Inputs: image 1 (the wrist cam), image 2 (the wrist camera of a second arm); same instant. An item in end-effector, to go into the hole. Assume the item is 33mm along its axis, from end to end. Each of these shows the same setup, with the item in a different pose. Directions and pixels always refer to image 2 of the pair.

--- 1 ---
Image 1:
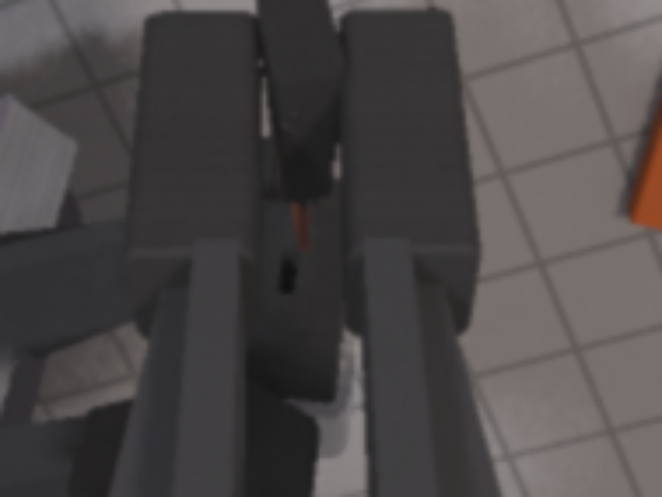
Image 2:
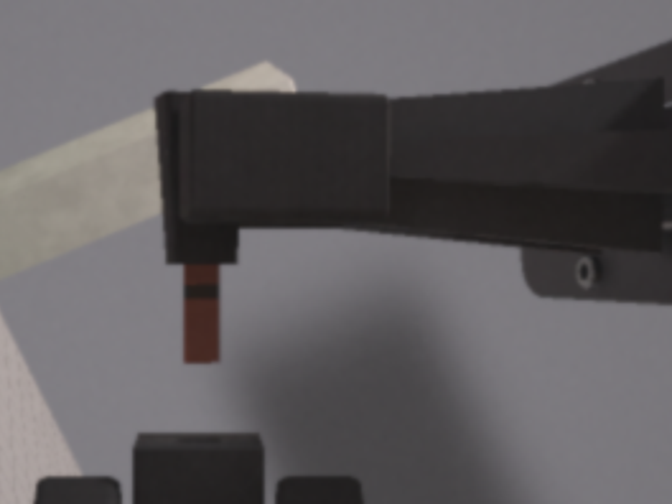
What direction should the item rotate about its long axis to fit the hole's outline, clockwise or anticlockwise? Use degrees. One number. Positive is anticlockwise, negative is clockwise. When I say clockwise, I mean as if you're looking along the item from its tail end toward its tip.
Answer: -18.1

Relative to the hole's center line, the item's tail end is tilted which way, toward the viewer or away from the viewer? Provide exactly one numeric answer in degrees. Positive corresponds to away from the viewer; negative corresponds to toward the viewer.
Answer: 0.0

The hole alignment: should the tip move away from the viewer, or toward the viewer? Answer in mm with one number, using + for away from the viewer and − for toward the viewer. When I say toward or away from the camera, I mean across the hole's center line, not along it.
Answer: -1.4

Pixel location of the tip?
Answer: [201, 363]

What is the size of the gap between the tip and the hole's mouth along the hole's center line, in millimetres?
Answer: 9.3

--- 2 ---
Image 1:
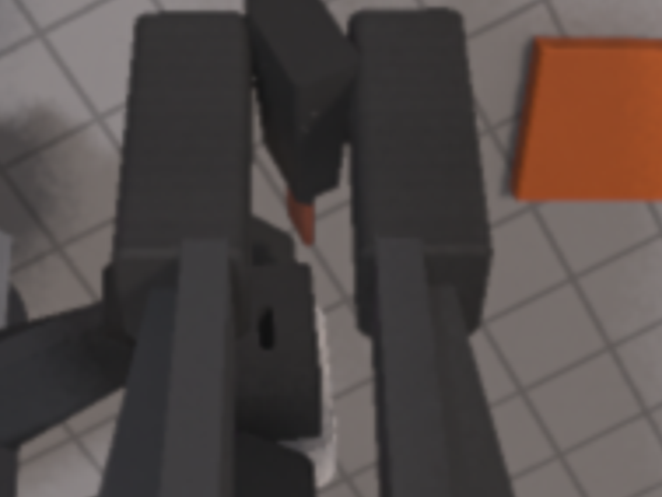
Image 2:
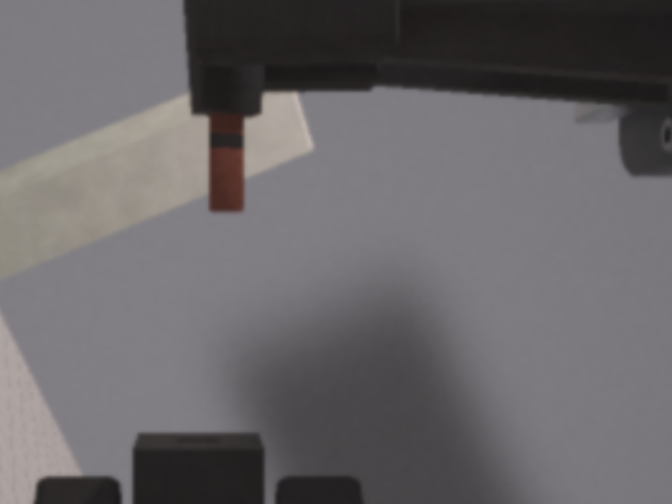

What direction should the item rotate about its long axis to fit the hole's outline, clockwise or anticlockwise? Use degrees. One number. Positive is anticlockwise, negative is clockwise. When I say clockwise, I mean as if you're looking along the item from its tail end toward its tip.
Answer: -22.5

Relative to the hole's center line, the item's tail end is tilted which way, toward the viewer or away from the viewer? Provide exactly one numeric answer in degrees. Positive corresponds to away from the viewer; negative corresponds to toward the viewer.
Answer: 0.3

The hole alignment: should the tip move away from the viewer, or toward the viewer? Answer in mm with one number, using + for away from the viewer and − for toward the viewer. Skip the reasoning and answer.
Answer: -3.9

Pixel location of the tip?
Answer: [226, 212]

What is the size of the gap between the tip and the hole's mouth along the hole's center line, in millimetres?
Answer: 28.0

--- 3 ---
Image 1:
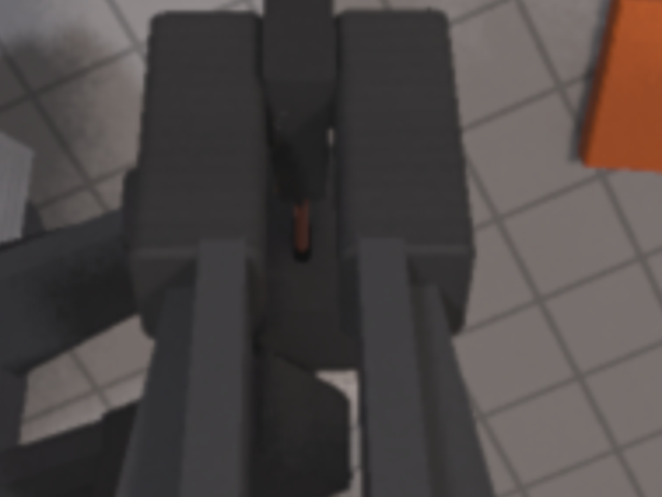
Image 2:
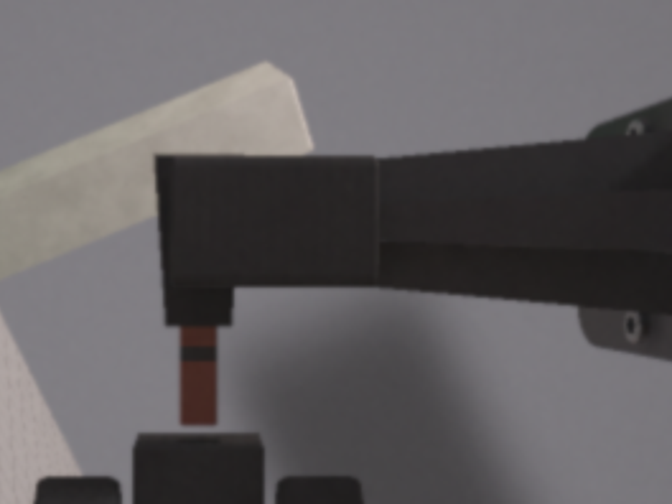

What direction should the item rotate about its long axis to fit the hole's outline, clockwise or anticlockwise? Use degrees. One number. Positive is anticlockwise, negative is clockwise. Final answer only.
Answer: 0.0

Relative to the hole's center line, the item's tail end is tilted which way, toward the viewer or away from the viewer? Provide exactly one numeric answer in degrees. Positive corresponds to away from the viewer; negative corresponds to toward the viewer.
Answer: 0.0

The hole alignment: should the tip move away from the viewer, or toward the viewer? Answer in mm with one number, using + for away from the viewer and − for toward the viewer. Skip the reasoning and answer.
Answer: 0.0

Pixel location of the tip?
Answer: [198, 425]

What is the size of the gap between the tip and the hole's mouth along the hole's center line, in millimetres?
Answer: 1.9

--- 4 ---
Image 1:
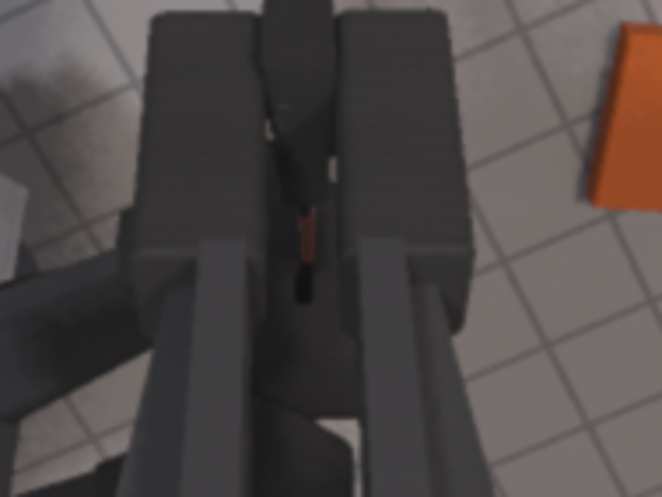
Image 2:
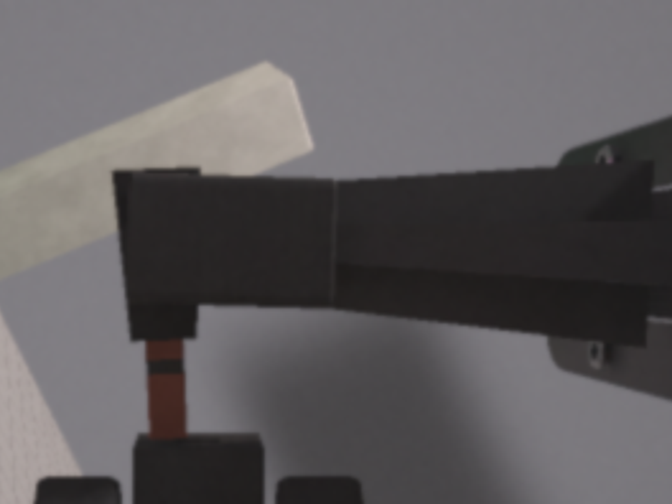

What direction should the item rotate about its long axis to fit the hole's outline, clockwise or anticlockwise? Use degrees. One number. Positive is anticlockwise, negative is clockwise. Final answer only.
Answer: 0.0

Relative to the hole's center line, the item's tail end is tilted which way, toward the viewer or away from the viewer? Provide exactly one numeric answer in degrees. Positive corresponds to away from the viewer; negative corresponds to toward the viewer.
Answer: -1.1

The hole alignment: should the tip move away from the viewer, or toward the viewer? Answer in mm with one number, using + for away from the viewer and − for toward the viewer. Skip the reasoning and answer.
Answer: -0.5

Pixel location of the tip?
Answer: [168, 437]

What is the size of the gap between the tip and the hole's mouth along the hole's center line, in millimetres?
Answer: 0.2

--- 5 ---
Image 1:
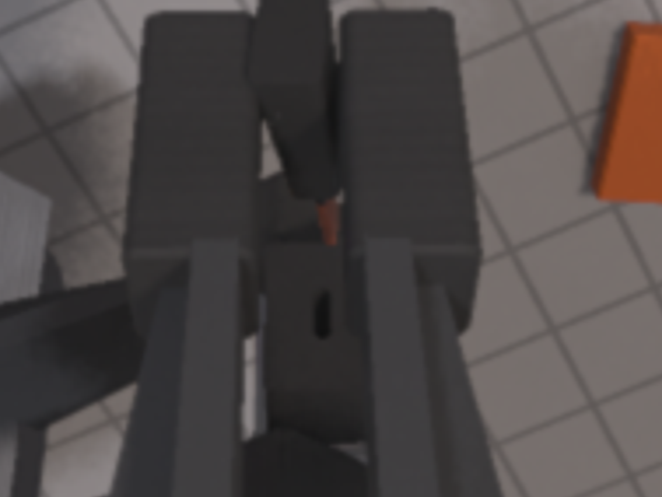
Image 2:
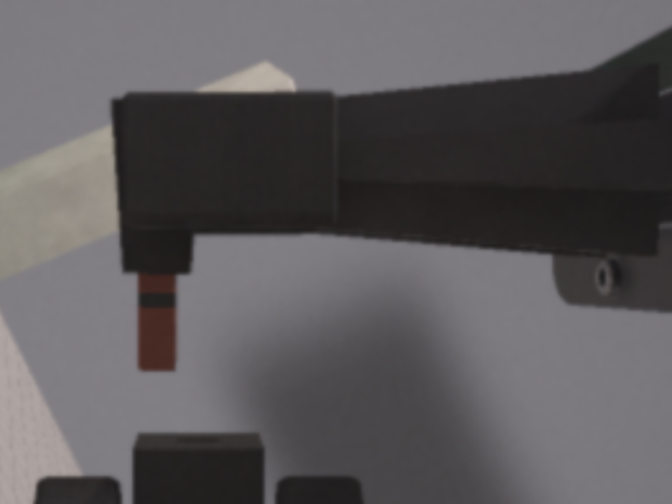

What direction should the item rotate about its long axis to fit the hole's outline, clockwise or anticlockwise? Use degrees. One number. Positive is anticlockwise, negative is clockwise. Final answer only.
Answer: 5.3

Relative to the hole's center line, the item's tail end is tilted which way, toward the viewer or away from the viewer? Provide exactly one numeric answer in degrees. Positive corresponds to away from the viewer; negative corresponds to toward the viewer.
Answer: -6.3

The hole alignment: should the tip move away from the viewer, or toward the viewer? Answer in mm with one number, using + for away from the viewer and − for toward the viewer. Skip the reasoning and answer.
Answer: -1.2

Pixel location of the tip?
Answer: [156, 370]

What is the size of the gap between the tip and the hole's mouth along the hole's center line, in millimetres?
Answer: 8.4
